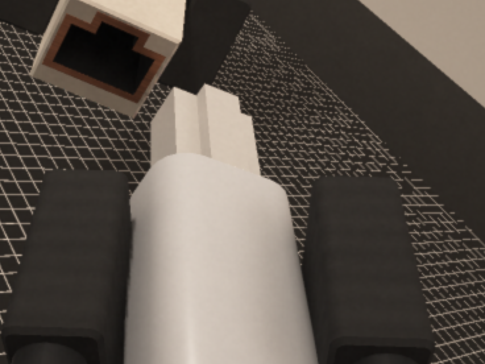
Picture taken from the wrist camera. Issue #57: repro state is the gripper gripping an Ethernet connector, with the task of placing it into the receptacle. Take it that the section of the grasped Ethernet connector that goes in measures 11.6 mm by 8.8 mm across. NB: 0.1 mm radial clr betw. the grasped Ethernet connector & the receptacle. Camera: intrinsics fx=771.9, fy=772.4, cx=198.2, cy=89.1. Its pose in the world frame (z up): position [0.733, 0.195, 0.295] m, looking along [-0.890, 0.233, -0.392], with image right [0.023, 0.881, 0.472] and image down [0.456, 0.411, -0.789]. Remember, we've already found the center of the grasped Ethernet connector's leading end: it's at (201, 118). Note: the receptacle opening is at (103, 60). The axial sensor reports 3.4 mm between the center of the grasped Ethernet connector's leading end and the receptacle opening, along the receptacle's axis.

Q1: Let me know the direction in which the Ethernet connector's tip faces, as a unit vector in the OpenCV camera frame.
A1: [-0.05, -0.63, 0.78]
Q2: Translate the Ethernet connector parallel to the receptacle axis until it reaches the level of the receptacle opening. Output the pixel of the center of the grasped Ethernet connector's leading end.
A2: (202, 102)
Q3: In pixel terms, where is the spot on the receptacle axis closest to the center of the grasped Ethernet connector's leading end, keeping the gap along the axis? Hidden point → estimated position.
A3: (99, 75)
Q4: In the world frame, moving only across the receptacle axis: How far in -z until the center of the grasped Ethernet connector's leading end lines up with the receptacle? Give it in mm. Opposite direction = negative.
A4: 0
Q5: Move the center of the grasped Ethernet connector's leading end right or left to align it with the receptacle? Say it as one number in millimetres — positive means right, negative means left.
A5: -14
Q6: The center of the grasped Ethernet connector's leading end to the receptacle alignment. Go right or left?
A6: left
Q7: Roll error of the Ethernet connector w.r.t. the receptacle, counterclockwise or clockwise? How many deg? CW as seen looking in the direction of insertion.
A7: 1 deg clockwise
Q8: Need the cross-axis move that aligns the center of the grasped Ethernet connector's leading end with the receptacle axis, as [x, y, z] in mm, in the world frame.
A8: [0.5, -14.6, -0.3]
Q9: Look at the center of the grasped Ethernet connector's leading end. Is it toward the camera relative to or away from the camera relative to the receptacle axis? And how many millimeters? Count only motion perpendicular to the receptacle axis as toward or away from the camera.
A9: 5 mm away
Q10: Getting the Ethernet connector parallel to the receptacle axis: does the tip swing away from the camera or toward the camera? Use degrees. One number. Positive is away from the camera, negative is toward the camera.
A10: 0
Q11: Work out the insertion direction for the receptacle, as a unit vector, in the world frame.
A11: [-0.98, -0.04, 0.19]
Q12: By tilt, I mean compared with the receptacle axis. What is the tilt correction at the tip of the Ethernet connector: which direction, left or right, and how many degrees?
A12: Right, 5°
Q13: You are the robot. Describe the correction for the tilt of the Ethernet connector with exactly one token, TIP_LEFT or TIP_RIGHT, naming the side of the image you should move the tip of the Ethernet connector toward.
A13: TIP_RIGHT
